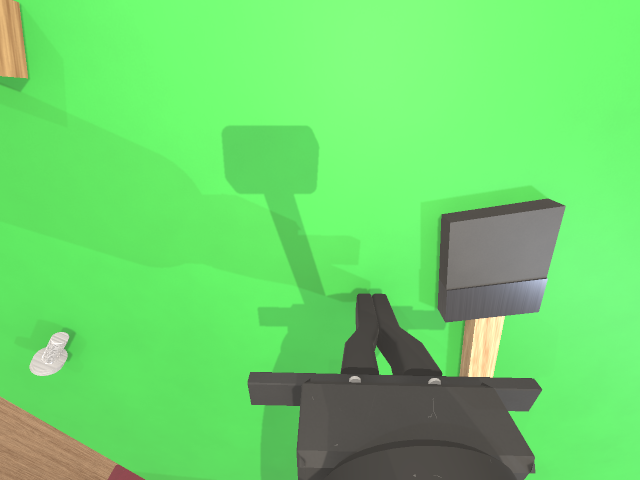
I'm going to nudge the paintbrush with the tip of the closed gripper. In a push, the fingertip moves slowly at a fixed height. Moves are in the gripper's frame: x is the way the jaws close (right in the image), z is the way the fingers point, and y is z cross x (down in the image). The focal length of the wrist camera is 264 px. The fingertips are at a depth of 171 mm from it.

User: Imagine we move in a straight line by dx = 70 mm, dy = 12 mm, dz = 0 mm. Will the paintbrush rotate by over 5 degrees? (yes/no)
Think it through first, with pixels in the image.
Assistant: The push goes from (370, 304) to (473, 320).
In the image, it goes mostly right.
The center of mass is at (486, 301).
The push's line passes below the center of mass.
Pushing right, below the center of mass, turns it counterclockwise.
Answer: yes
